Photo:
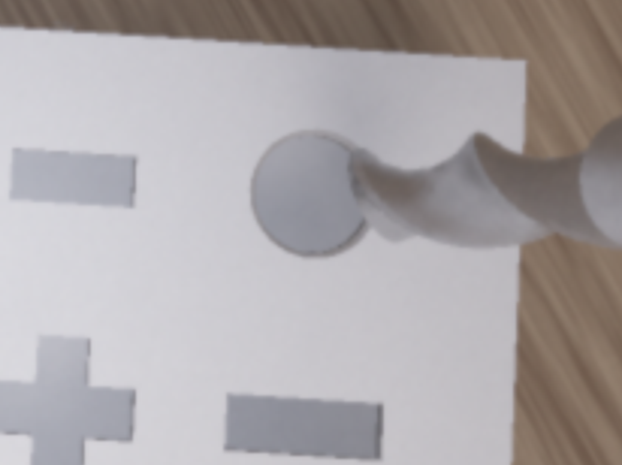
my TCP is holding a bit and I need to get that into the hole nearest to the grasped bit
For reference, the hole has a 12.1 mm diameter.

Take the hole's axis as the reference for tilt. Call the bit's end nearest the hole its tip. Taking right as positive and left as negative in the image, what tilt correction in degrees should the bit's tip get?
8°

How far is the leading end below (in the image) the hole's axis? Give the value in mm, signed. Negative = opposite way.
0.4

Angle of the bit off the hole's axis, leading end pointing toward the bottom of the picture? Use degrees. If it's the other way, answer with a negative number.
0

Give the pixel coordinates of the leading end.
(377, 195)

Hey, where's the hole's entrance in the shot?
(314, 193)

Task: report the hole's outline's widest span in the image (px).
119 px

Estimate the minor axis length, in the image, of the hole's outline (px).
116 px

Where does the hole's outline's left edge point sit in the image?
(255, 193)

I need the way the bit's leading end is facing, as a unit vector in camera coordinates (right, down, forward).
[-0.13, 0.08, 0.99]

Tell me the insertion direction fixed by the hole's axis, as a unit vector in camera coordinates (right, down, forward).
[0.01, 0.08, 1.00]

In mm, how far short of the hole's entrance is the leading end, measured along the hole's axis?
Hard to tell from nearly end-on: roughly 0 to 16 mm. A side view would help.

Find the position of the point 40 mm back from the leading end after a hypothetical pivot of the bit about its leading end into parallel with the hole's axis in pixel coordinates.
(521, 183)

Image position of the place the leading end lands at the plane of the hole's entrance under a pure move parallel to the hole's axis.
(348, 197)

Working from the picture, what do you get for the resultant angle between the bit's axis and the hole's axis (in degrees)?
8 deg
